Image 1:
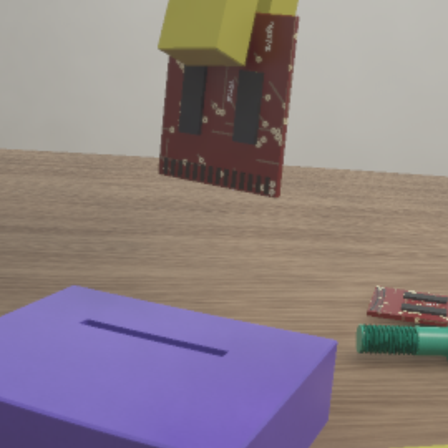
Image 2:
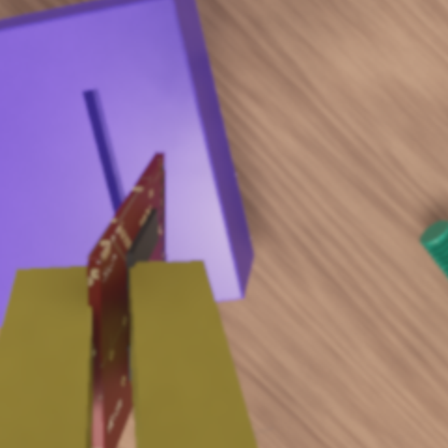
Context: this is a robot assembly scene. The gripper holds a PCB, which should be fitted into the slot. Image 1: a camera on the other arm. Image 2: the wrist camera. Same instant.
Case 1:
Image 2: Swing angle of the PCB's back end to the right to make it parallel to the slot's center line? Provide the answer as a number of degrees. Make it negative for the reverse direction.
0
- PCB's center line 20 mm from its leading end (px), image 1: [225, 89]
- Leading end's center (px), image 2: [162, 237]
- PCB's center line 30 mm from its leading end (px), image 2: [110, 341]
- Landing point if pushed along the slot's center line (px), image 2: [194, 171]
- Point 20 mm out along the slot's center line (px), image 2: [77, 205]
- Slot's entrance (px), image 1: [151, 337]
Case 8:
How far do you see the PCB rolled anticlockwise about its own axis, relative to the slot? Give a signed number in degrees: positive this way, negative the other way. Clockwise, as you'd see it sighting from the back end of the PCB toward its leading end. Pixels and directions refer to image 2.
-13
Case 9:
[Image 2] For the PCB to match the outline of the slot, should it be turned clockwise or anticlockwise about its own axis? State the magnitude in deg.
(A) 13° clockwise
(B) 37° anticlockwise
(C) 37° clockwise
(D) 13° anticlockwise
D
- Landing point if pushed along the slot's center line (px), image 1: [205, 318]
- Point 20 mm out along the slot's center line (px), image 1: [157, 240]
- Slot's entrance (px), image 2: [109, 164]
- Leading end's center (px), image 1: [216, 185]
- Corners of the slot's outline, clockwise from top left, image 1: [78, 323], [87, 318], [229, 351], [222, 356]
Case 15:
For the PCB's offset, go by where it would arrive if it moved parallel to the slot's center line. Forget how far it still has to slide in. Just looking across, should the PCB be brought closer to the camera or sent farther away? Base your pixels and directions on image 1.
closer
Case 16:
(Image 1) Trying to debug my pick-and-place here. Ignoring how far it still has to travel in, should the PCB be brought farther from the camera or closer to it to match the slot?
Closer
